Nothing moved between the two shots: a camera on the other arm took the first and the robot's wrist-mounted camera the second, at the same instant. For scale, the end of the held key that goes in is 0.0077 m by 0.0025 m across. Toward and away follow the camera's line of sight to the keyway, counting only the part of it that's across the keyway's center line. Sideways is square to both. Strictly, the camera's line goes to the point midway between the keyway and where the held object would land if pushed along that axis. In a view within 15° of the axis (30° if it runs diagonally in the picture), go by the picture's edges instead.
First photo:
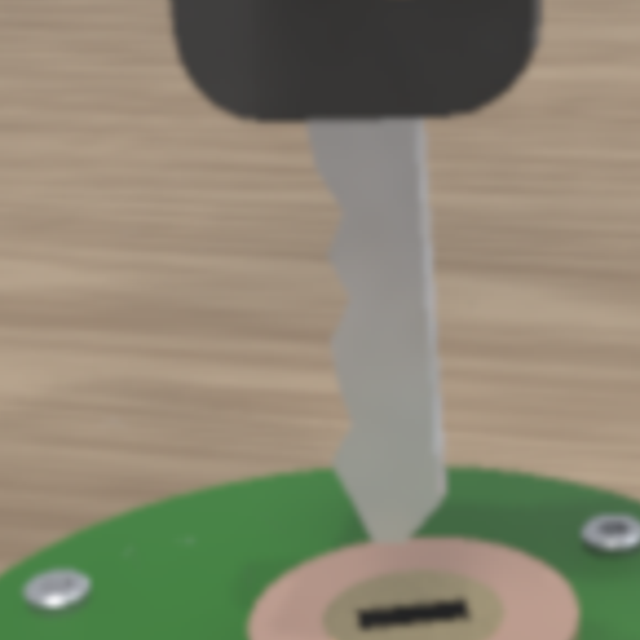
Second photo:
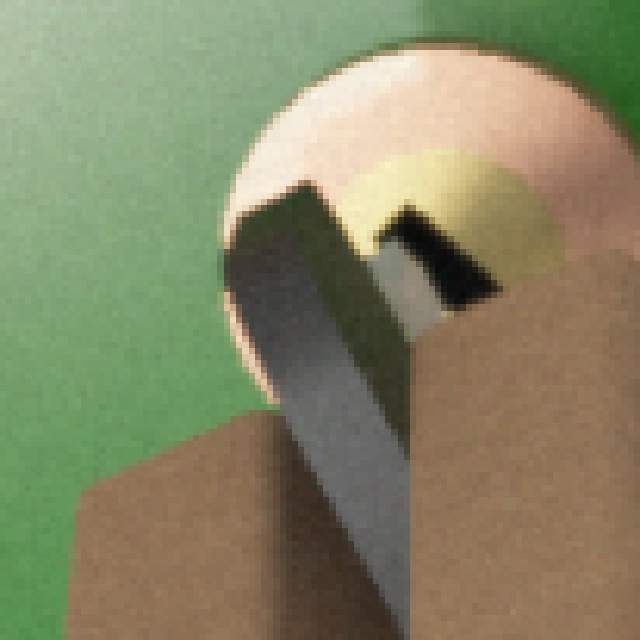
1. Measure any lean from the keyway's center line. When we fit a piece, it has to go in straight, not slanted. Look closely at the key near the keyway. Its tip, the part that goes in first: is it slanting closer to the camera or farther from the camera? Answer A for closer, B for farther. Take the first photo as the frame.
A

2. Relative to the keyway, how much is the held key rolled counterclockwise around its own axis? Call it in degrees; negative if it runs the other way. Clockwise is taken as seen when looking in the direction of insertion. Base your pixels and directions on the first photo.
-19

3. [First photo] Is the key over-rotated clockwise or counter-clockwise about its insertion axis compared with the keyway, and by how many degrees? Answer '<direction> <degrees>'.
clockwise 19

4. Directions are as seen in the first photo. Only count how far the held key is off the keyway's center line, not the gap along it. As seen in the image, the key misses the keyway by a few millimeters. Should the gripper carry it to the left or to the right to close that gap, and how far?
To the right, 1 mm

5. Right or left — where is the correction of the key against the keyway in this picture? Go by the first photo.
Right

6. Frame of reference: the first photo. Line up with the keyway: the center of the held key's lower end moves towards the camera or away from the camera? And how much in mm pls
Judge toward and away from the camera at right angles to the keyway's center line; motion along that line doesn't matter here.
Away, 1 mm
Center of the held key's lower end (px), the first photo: (393, 536)
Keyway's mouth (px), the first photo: (413, 615)
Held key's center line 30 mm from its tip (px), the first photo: (362, 107)
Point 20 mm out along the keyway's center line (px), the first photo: (397, 365)
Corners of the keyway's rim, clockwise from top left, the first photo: (355, 610), (465, 598), (471, 619), (359, 631)
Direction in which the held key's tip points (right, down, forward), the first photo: [0.06, 0.91, 0.42]
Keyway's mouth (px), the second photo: (444, 270)
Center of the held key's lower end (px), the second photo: (409, 295)
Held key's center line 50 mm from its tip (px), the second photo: (394, 505)
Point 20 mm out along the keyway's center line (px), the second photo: (404, 372)
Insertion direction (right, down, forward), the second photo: [0.07, -0.25, 0.96]
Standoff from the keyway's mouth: 7 mm
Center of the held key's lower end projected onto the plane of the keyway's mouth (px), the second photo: (423, 262)
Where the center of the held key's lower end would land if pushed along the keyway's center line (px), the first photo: (399, 619)

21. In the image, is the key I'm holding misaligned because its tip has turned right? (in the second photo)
No

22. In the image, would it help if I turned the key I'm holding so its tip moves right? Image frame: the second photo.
Yes
